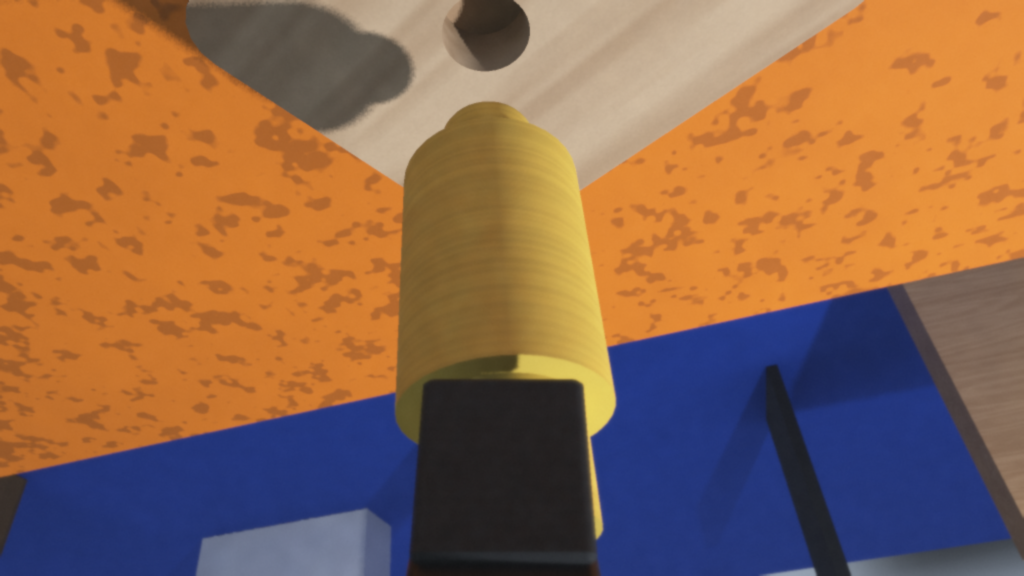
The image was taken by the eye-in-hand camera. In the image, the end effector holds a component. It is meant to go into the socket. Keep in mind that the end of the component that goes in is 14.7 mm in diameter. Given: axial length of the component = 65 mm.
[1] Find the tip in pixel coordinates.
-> (487, 136)
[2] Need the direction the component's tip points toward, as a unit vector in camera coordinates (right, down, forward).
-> [-0.06, -0.79, 0.61]
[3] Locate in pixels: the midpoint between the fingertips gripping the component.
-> (503, 452)
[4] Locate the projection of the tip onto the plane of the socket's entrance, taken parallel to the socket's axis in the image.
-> (481, 65)
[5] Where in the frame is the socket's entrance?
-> (486, 33)
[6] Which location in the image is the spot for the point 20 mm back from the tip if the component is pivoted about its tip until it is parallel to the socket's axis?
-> (494, 227)
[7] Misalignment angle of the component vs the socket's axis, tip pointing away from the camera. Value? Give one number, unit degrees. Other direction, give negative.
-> 0.3
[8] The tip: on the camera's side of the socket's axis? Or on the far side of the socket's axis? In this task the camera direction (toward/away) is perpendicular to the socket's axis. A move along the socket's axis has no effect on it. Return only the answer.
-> far side
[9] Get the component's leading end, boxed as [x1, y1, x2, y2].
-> [444, 101, 529, 168]
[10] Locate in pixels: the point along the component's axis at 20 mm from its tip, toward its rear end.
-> (493, 227)
